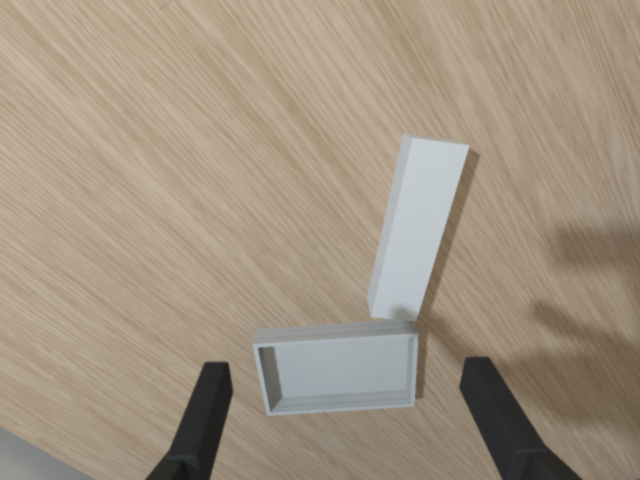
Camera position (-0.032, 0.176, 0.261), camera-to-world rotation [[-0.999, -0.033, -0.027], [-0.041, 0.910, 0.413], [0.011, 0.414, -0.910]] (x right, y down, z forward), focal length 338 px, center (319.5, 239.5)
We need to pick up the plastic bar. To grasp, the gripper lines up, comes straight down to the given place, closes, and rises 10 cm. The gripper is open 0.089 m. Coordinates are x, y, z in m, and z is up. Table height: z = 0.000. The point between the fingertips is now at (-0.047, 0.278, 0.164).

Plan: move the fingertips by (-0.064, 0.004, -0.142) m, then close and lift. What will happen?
It's held firmly, and lifts cleanly.

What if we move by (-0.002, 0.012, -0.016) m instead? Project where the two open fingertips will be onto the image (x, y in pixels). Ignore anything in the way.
(245, 369) and (445, 365)

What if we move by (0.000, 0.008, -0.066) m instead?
(258, 296) and (413, 294)

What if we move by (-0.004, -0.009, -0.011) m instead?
(246, 338) and (464, 334)

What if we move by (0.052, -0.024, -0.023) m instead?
(115, 288) and (329, 284)

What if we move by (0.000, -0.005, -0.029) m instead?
(245, 320) and (438, 317)

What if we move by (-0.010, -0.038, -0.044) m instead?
(268, 240) and (462, 237)

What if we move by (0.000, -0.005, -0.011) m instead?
(235, 348) and (452, 344)

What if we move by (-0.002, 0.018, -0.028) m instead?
(250, 359) and (434, 355)
